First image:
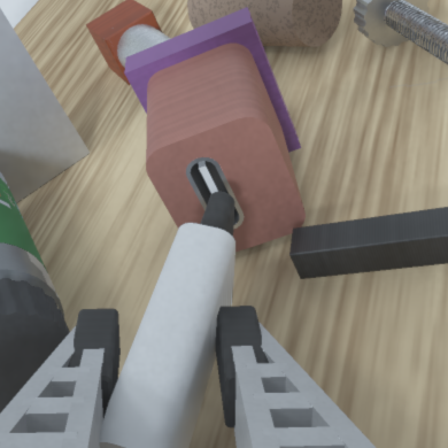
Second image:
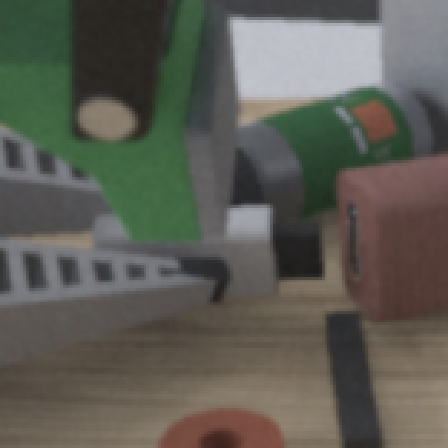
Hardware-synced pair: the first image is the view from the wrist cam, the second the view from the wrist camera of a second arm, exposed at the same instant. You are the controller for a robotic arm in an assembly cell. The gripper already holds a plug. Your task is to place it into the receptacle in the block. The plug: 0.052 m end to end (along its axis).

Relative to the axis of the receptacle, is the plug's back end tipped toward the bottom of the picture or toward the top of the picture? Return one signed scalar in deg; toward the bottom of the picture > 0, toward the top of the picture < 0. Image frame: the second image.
-8

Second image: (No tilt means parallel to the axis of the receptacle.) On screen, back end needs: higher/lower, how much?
Lower, 8°

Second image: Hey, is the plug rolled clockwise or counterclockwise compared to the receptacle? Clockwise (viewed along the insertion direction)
Clockwise

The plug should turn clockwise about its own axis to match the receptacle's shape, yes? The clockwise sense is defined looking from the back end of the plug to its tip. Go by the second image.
No

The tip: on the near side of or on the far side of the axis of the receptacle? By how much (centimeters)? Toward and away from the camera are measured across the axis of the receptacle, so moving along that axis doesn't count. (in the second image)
0.01 cm to the near side

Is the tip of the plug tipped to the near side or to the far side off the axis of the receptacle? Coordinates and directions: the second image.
Near side

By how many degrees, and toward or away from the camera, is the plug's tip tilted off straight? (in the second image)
19 degrees, toward the camera.
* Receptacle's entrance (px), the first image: (215,195)
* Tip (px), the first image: (222,222)
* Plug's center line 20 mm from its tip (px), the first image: (194,303)
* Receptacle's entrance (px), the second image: (354,241)
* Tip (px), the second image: (322,250)
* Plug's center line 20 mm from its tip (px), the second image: (237,253)
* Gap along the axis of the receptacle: 0.82 cm
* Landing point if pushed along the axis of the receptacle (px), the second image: (354,244)
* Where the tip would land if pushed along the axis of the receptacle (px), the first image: (218,197)
